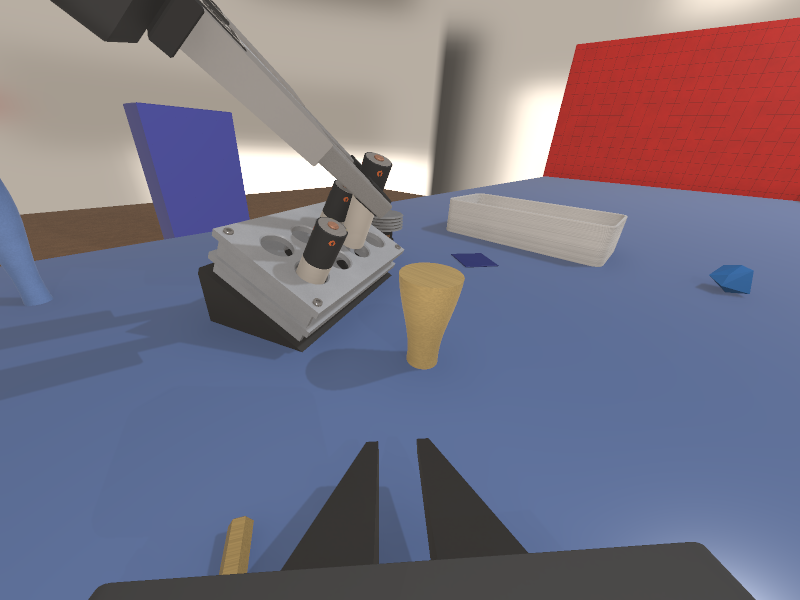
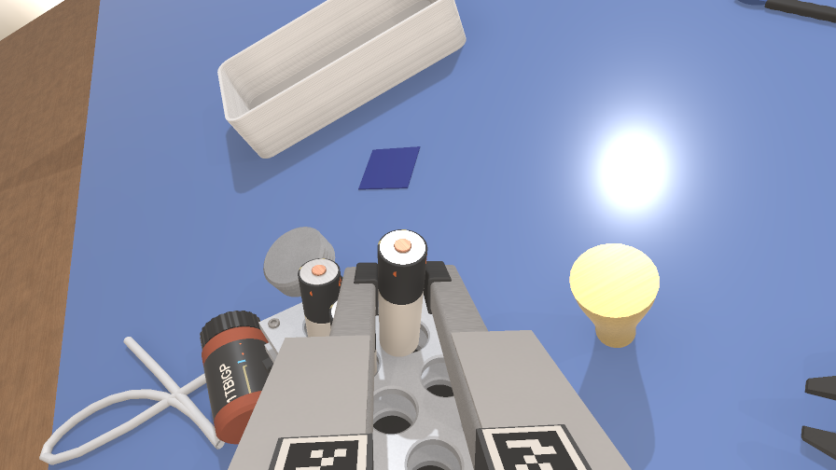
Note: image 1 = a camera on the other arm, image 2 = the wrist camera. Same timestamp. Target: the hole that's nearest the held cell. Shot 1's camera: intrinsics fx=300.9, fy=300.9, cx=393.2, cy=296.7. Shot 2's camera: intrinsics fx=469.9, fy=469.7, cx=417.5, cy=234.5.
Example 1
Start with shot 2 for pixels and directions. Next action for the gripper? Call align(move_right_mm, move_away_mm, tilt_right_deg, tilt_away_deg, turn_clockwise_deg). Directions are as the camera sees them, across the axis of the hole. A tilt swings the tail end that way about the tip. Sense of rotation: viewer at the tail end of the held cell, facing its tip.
align(3.5, 4.6, -1, 9, 0)
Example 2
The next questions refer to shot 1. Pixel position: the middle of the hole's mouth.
[357, 247]
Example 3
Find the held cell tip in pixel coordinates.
[351, 241]
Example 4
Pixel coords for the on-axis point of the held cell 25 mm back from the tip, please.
[360, 213]
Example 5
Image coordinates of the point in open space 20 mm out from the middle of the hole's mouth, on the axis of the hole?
[368, 226]
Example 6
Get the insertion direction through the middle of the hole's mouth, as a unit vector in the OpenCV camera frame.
[-0.47, 0.68, 0.56]
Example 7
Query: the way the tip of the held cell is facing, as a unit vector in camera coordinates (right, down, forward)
[-0.35, 0.67, 0.65]
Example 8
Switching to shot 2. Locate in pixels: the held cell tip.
[399, 339]
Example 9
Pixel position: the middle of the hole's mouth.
[406, 334]
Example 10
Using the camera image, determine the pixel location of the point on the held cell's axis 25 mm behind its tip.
[400, 309]
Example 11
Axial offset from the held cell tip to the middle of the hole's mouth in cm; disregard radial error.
0.2 cm
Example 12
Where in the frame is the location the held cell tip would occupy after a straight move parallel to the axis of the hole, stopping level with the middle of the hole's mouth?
[399, 342]
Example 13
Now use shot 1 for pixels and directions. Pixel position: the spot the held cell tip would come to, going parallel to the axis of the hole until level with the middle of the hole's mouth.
[350, 243]
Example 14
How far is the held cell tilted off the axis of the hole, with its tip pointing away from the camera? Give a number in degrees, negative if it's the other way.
6
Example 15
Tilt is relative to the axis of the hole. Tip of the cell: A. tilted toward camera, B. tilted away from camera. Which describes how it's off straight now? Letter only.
B
